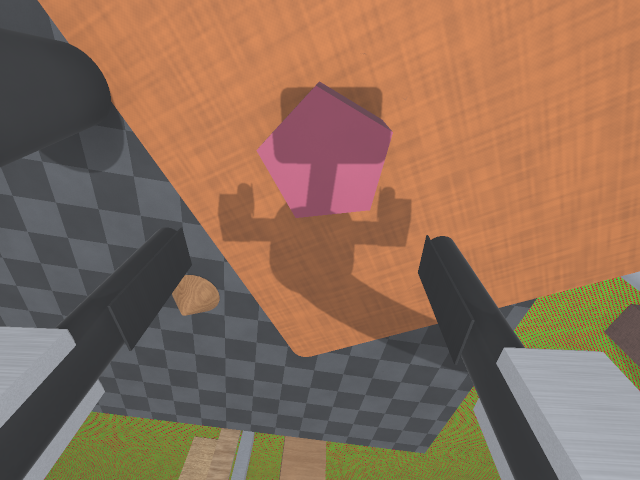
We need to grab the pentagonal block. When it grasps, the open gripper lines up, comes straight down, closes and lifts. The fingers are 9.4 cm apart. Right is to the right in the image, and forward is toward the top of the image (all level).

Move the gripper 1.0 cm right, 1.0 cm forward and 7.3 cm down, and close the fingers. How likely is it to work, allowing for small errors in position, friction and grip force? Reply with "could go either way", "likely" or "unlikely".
unlikely
